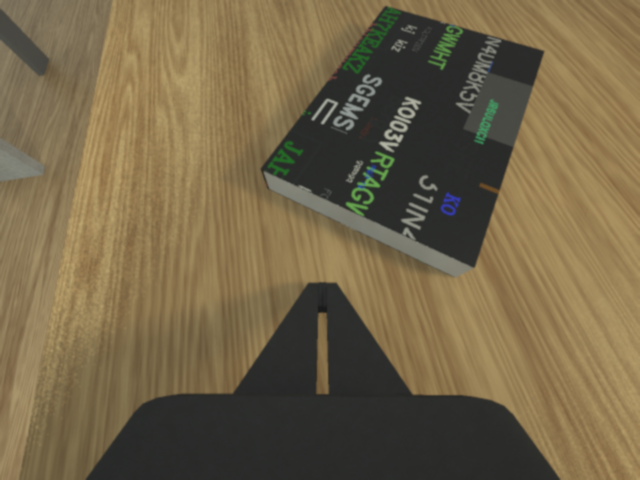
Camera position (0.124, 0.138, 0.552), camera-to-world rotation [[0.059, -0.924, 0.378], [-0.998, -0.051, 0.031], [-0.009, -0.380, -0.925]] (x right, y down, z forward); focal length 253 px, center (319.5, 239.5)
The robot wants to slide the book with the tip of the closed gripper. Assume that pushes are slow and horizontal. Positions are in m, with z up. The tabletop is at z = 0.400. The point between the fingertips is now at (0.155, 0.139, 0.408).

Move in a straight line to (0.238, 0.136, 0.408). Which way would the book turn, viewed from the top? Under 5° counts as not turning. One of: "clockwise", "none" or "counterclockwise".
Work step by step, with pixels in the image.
The push goes from (322, 284) to (334, 167).
In the image, it goes mostly up.
The center of mass is at (413, 116).
The push's line passes left of the center of mass.
Pushing up, left of the center of mass, turns it clockwise.
Answer: clockwise
